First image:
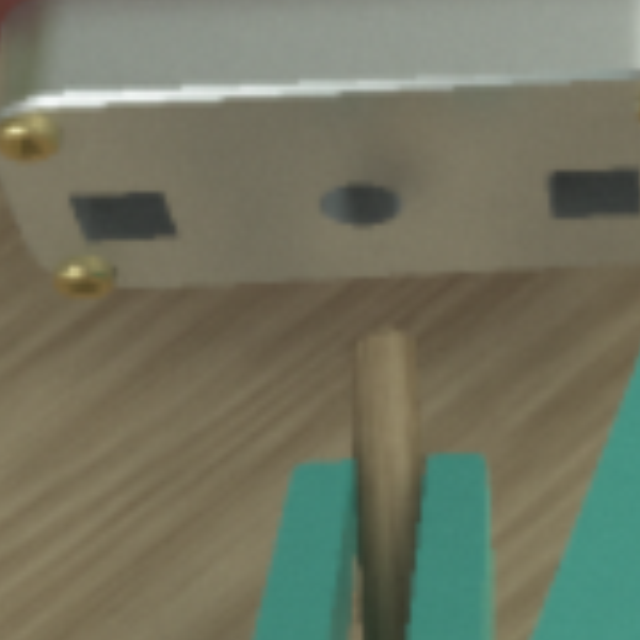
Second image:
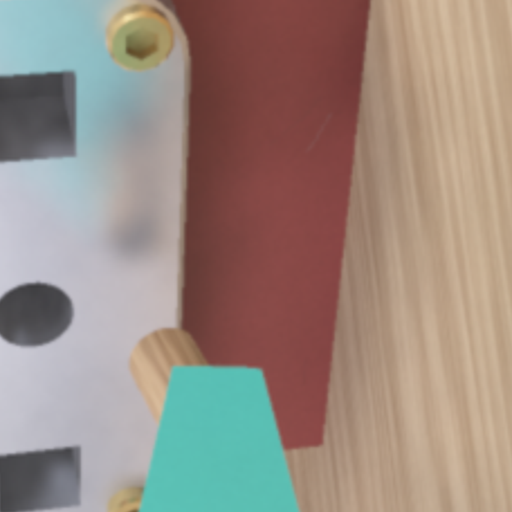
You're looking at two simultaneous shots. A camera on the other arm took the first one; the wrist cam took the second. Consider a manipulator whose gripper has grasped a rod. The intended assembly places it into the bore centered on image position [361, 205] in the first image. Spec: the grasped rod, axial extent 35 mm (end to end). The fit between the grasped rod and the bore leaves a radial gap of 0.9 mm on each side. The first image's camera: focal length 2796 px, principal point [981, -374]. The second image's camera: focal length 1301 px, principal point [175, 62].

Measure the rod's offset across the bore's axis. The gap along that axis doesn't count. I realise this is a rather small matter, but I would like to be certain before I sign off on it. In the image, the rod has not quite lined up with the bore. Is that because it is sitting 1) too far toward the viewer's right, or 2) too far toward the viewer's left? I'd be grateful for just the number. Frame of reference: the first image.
1
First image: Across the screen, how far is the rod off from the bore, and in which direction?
3.2 mm to the right
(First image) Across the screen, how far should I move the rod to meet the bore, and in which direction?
3.2 mm to the left
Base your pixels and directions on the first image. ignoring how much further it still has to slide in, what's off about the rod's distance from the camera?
it's too far
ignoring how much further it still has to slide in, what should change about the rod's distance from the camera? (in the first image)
make it closer
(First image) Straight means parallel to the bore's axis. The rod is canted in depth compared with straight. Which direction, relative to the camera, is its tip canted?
Toward the camera
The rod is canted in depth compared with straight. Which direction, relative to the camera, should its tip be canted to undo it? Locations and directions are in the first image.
Away from the camera
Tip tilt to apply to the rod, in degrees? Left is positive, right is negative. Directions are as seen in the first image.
-6.6°
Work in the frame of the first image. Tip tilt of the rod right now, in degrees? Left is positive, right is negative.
+6.6°
